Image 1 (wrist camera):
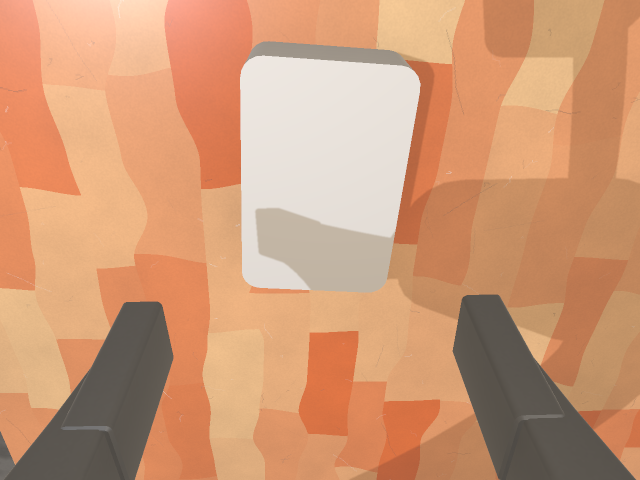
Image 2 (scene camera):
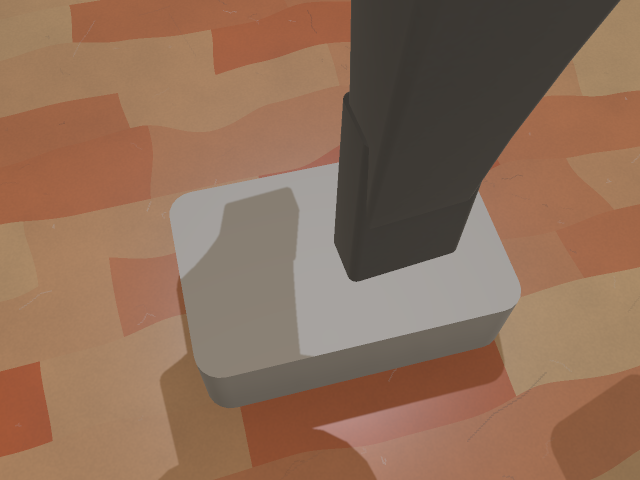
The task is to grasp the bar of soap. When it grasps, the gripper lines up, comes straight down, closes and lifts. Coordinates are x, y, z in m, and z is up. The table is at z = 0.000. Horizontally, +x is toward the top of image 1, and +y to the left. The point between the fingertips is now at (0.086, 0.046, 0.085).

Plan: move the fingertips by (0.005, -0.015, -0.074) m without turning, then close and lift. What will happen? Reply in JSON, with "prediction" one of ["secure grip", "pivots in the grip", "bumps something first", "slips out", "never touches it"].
{"prediction": "bumps something first"}

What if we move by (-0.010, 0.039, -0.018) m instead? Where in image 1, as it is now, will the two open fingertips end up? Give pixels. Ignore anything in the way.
(44, 315) and (290, 310)

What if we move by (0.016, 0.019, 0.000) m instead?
(67, 276) and (379, 270)
